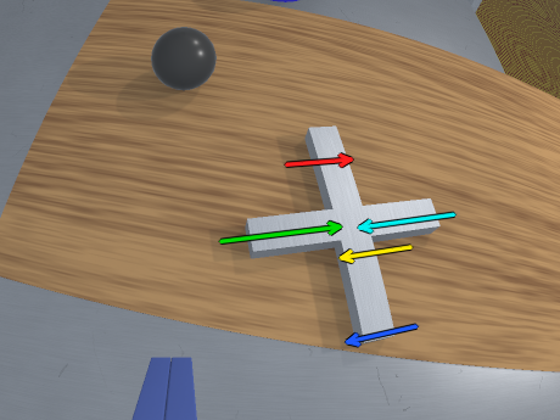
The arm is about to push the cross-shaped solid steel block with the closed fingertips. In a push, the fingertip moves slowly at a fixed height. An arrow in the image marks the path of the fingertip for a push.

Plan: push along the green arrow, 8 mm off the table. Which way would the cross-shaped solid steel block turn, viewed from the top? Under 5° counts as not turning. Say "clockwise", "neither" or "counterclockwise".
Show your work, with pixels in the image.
The push goes from [221, 241] to [339, 226].
In the image, it goes mostly right.
The center of mass is at [348, 226].
The push's line passes through the center of mass.
Pushing right, through the center of mass, slides it with almost no turn.
Answer: neither
